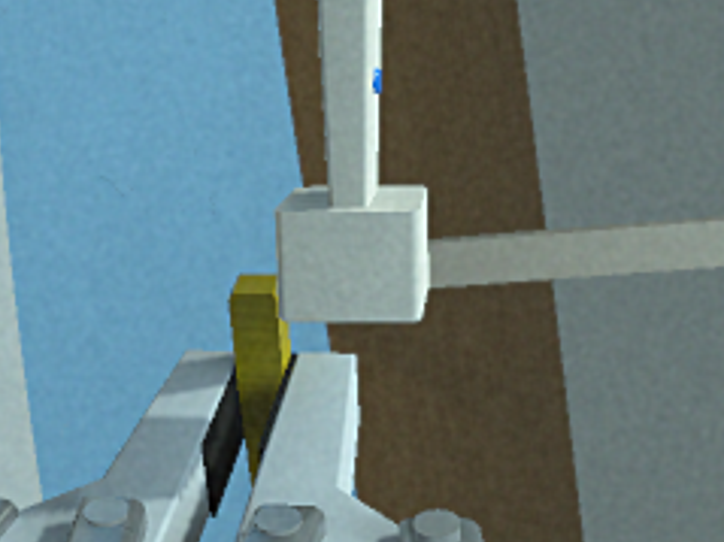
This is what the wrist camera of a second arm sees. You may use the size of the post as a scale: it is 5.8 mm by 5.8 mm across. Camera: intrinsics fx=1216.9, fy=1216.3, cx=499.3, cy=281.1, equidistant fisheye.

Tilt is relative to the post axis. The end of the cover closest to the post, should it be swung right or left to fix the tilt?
It should be swung right.
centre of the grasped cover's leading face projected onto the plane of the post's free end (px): [358, 336]
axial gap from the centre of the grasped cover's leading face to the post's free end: 4.1 mm
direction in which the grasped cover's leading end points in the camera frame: [0.00, 0.97, 0.24]
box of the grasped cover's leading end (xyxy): [277, 287, 428, 323]

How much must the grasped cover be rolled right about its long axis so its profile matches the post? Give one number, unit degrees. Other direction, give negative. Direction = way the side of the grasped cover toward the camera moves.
-0.7
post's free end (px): [256, 283]

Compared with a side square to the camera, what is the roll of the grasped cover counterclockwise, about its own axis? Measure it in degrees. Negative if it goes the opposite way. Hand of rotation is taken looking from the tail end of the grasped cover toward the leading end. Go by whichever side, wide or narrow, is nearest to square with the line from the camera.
-6.8
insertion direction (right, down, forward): [-0.01, 0.88, 0.48]

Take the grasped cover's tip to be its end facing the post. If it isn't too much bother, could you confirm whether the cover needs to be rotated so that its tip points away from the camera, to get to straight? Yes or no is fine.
Yes

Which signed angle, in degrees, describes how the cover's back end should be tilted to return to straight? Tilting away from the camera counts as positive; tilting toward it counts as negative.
-14.5°

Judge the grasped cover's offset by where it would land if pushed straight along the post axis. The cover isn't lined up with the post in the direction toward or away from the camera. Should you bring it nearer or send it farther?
Farther
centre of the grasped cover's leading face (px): [356, 304]
